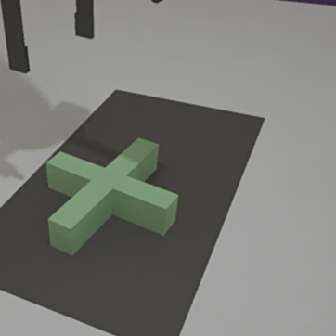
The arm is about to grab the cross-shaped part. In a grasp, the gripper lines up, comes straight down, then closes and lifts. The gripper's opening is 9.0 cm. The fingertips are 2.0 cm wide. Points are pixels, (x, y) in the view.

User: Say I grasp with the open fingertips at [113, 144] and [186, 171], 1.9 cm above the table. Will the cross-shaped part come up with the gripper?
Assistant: Yes
